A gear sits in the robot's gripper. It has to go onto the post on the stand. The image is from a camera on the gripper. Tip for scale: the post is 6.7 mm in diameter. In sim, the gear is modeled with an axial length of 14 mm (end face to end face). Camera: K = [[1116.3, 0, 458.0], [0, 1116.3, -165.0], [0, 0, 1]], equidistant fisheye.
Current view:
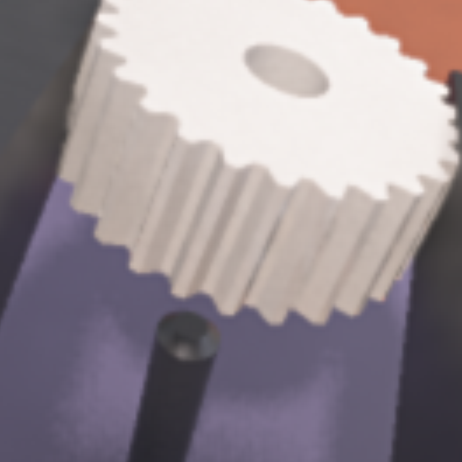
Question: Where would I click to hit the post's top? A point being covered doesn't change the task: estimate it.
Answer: (190, 325)
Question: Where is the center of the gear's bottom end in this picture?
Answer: (235, 190)
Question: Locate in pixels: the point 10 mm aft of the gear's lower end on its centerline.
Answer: (272, 104)
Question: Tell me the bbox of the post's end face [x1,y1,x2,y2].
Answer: [173, 312, 208, 339]
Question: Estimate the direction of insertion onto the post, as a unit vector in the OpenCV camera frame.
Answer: [-0.31, 0.88, 0.36]
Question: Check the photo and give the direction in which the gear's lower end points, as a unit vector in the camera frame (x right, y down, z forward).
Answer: [-0.40, 0.88, 0.24]
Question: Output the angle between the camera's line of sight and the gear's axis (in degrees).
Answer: 55°
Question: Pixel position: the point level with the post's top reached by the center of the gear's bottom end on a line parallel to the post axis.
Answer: (198, 327)
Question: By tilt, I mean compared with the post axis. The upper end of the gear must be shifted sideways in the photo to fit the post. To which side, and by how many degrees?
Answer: Left, 6°
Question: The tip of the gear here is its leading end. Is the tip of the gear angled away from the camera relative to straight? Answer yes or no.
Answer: no
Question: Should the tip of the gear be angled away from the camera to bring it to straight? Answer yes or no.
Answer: yes
